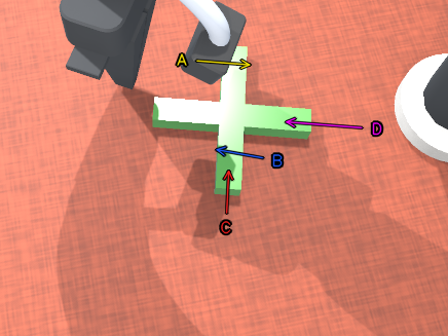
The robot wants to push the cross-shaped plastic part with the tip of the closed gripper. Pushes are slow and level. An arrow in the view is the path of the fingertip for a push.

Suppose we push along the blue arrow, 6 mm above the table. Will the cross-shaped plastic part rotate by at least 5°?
Yes
